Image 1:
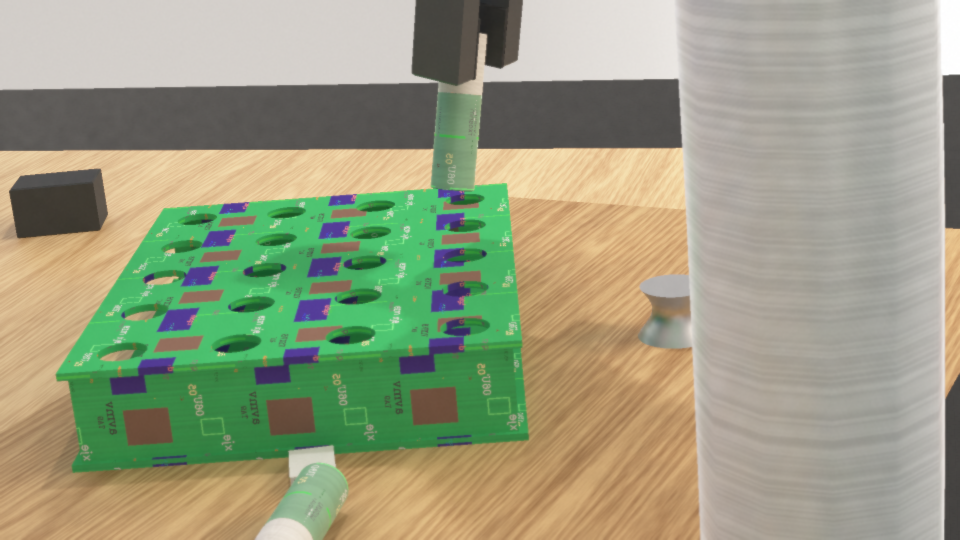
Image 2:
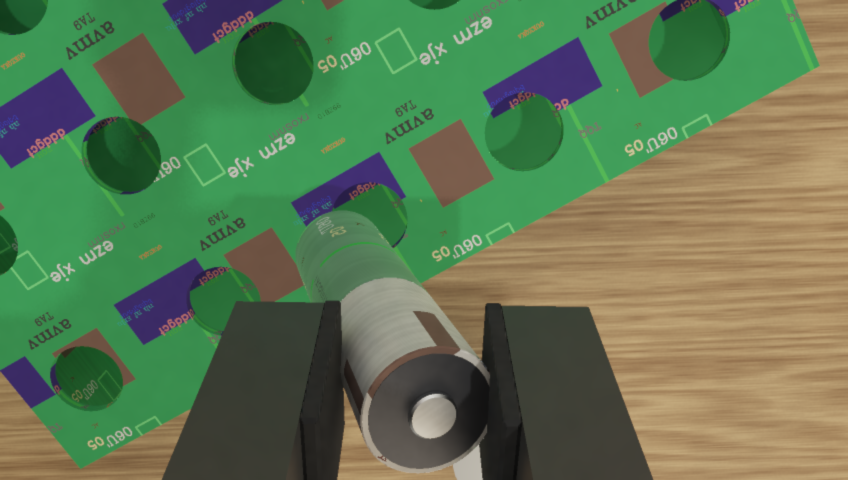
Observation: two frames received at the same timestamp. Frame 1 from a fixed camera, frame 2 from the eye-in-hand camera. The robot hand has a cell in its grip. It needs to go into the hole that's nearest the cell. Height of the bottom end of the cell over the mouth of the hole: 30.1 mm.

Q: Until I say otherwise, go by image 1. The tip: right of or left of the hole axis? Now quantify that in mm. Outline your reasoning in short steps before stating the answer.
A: Tip at (452, 189), hole at (465, 255)
Gap along the axis ≈ 30.1 mm
Pushed straight in, it lands at (457, 258)
Its miss has a component of 7.5 px left
Scale that way ≈ 2.36 px/mm
Offset = 7.5 / 2.36 = 3.2 mm
=> 3.2 mm left

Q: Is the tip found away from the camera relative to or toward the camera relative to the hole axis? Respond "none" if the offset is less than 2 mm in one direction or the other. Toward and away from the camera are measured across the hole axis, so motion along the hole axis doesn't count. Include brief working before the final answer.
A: Image 1: tip at (452, 189), hole at (465, 255)
Image 2: tip at (339, 252), hole at (369, 219)
Let g be the gap along the axis, d the offset away from image 1's camera, and s the offset to the right in image 1
s ≈ -3.2 mm
In image 1 it looks 27.7 mm out along the axis: 0.95 g + 0.31 d = 27.7
In image 2 it looks 8.0 mm out along the axis: 0.27 g - 0.69 d + 0.67 s = 8.0
Solving: g = 30.1 mm, d = -2.9 mm
=> toward

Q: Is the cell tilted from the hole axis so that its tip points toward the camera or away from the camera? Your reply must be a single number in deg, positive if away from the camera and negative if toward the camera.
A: -13

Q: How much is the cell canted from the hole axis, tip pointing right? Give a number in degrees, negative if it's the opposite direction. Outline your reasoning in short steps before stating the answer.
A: Tip at (452, 189)
30 mm back along its center line: (458, 117)
If it were straight, that would be at (446, 119)
The difference has a component of 11.8 px right
At about 2.42 px/mm, that's 11.8 / 2.42 = 4.9 mm
Its rear end leans asin(4.9 / 30) = 9° that way, so its tip points left
=> -9
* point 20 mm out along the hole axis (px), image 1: (461, 210)
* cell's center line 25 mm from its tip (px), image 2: (365, 297)
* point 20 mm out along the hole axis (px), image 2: (363, 243)
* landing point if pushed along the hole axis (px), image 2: (352, 215)
